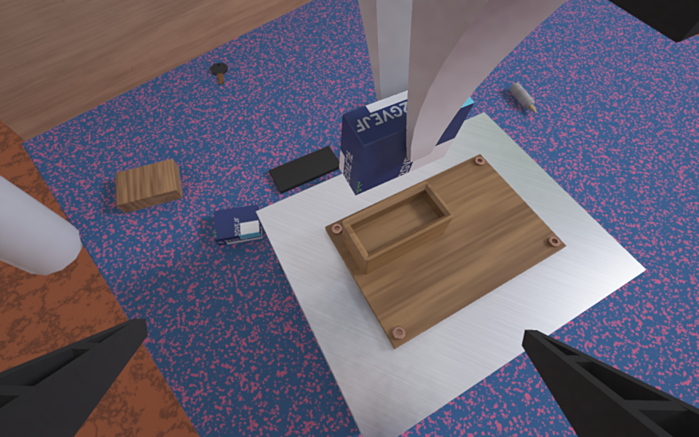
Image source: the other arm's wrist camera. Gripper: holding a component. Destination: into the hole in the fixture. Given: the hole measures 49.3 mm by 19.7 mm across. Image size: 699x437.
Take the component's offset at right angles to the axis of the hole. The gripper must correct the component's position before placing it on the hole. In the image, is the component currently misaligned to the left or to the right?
To the left
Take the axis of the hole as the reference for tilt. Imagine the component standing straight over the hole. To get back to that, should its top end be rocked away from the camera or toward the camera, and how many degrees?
Away from the camera, 4 degrees.
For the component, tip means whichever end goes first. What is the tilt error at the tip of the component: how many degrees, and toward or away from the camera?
4° away from the camera
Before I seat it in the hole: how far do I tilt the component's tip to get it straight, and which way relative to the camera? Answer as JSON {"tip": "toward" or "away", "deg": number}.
{"tip": "toward", "deg": 4}
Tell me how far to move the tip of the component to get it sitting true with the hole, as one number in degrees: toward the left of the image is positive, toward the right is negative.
-4°
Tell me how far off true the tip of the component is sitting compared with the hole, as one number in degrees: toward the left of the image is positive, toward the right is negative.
4°
